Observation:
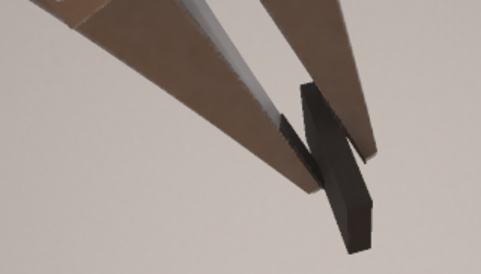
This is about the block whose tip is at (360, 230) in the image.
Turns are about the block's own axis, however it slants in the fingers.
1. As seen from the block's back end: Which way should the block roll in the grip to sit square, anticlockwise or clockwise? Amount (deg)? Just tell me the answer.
25° clockwise

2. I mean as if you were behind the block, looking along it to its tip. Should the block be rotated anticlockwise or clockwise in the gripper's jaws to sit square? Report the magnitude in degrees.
25° clockwise
